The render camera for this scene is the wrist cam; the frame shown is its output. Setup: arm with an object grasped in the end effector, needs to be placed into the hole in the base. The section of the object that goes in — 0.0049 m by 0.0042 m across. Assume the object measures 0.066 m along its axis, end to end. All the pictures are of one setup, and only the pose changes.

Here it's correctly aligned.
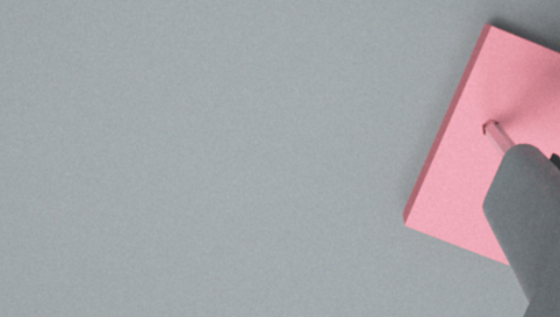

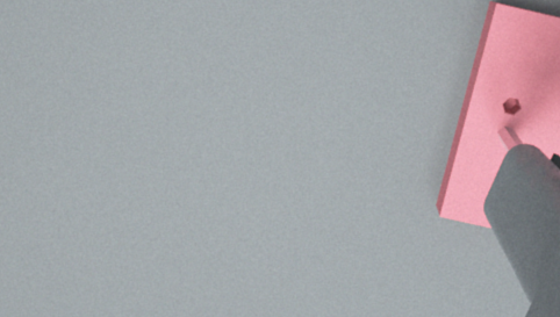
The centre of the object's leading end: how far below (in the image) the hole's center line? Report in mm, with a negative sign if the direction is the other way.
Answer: 8

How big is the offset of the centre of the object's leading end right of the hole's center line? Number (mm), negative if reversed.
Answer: -1

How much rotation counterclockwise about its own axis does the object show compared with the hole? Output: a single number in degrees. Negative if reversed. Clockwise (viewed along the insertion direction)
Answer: 0

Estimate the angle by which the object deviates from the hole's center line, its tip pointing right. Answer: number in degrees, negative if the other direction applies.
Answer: 3
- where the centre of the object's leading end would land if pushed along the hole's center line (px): [505, 133]

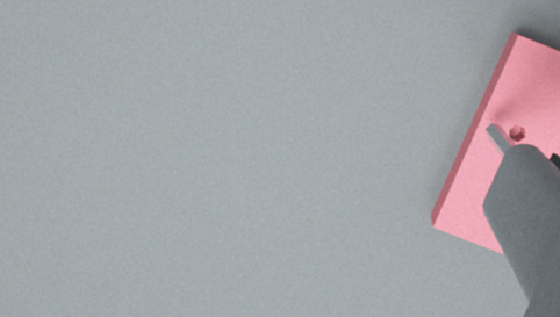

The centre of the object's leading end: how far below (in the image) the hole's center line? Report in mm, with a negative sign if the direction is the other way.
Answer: -3

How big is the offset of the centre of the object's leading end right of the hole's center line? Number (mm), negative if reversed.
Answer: -9

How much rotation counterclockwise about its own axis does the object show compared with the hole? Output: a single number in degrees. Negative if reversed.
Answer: 4

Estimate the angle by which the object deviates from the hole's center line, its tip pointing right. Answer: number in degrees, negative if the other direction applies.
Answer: 0
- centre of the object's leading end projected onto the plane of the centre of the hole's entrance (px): [486, 122]

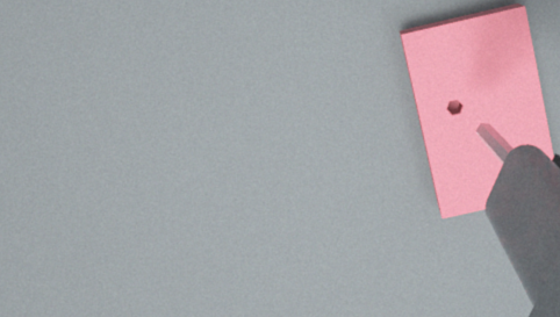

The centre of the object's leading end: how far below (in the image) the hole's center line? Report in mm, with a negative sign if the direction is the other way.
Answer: 0

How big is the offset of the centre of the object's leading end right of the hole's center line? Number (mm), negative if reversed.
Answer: 4

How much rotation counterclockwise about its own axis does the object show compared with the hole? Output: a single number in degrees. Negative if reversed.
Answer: -16

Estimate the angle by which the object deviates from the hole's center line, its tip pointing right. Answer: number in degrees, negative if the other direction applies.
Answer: -3
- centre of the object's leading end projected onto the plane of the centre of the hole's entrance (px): [466, 106]
